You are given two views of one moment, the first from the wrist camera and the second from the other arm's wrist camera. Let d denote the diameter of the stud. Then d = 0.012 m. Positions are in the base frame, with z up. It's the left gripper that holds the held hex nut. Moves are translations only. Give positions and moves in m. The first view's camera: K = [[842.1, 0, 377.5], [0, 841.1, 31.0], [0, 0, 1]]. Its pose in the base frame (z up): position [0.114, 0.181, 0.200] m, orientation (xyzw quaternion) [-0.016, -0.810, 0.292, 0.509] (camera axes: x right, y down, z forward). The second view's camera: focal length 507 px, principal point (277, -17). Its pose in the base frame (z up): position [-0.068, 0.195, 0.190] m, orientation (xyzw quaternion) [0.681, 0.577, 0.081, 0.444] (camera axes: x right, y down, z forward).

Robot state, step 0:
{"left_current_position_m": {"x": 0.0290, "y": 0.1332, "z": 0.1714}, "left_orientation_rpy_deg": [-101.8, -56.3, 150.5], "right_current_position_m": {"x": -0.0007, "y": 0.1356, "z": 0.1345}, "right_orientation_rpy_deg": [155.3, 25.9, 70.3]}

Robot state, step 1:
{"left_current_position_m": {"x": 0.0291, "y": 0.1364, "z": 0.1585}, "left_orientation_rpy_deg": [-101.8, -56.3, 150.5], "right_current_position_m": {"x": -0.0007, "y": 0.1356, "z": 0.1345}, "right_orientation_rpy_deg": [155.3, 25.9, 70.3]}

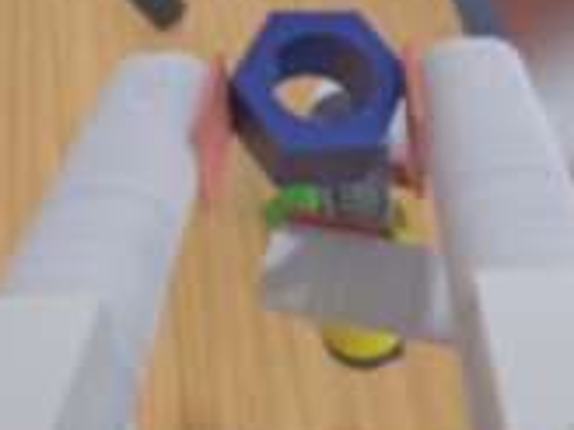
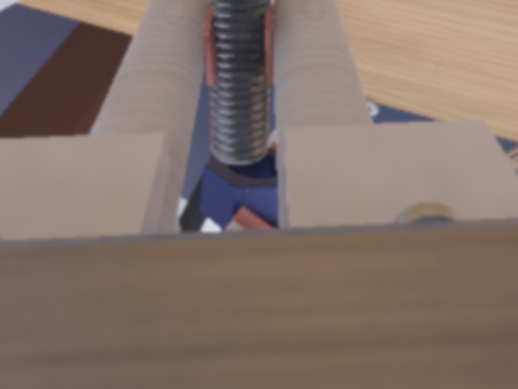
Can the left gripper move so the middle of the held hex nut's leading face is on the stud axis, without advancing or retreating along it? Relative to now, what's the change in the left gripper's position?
{"x": -0.0026, "y": -0.0012, "z": 0.0040}
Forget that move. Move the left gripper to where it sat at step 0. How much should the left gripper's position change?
{"x": -0.0001, "y": -0.0032, "z": 0.0129}
